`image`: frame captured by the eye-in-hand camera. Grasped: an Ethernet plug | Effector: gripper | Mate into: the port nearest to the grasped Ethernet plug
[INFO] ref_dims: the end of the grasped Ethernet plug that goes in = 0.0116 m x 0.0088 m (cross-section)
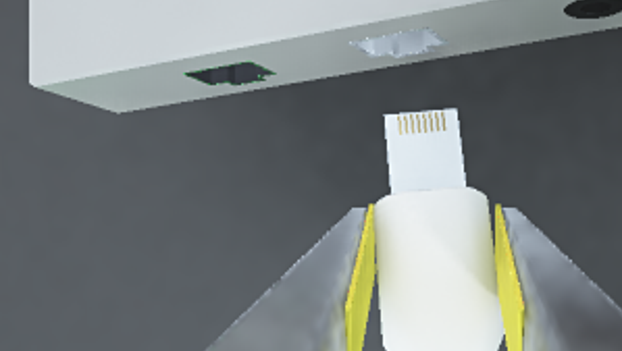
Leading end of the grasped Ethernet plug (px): (421, 121)
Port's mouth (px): (399, 43)
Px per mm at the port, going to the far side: 2.1
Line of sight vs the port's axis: 71.7°
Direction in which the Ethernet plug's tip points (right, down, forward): [-0.10, -0.92, 0.38]
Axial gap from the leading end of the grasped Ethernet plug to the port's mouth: 10.7 mm
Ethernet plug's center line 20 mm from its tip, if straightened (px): (426, 242)
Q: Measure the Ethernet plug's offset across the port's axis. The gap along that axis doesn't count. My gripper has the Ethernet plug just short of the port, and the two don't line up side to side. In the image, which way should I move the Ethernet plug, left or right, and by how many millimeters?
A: Left, 2.9 mm
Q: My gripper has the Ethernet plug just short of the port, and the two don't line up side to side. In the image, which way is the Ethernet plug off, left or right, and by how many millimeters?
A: Right, 2.9 mm
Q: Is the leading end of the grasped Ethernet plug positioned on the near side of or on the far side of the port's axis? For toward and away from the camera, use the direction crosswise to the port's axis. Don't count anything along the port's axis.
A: Far side
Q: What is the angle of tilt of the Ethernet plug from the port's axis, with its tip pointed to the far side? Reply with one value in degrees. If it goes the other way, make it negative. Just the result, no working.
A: 15.8
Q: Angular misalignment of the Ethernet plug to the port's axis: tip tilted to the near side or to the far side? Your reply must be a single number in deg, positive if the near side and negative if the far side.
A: -15.8
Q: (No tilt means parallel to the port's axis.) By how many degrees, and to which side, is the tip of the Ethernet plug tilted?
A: 2.7° to the left
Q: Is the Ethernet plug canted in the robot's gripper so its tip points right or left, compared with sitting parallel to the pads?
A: Left
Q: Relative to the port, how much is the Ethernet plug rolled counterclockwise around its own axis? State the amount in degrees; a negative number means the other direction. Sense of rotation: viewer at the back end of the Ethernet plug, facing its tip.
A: -22.5
